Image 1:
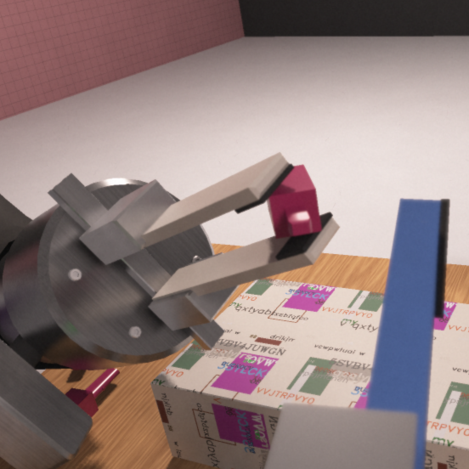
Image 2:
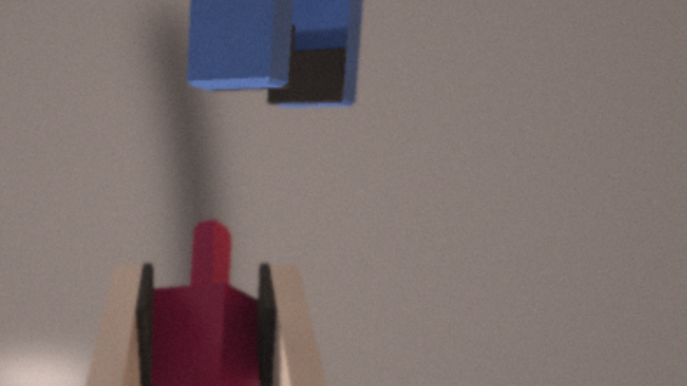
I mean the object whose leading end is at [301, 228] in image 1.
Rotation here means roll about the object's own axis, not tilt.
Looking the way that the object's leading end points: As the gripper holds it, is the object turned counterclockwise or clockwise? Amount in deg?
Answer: 29.5° counterclockwise

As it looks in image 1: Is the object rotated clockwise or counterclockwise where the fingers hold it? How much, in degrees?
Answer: 29.5° clockwise

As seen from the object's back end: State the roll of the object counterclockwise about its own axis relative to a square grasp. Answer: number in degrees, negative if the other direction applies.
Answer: 29.5

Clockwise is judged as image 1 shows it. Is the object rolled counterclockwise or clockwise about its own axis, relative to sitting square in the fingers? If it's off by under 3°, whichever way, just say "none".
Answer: clockwise
